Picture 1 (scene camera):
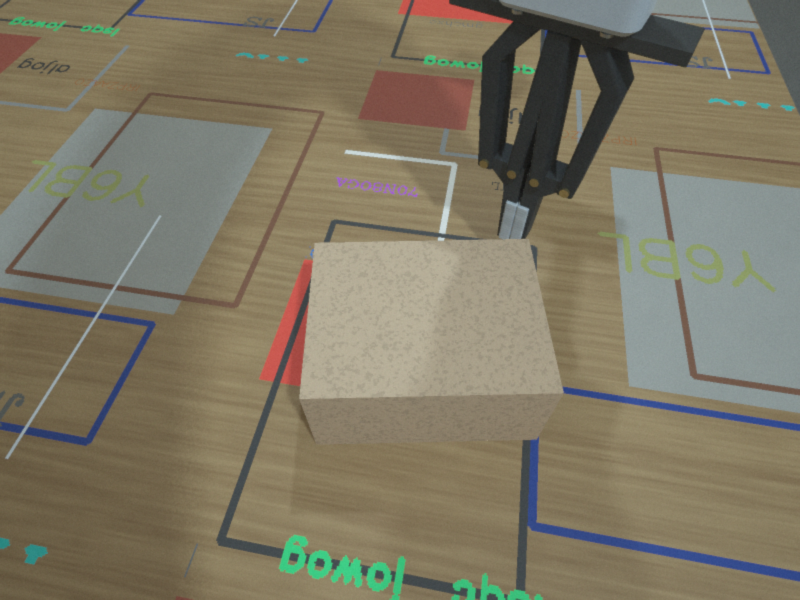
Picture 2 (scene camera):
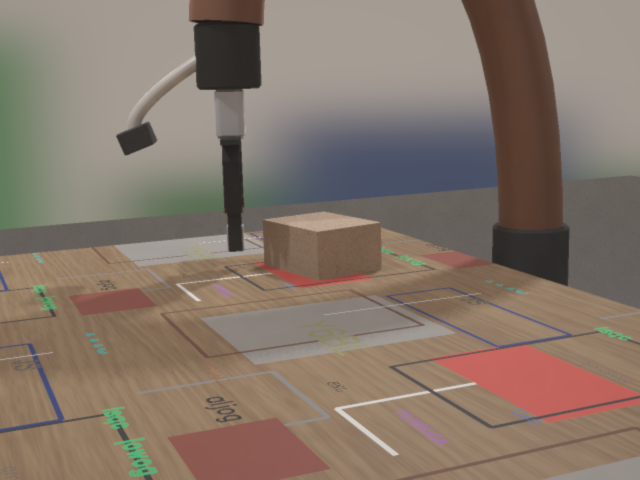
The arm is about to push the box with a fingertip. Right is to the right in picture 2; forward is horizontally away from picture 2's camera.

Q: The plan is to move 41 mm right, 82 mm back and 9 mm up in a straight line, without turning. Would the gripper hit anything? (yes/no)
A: no
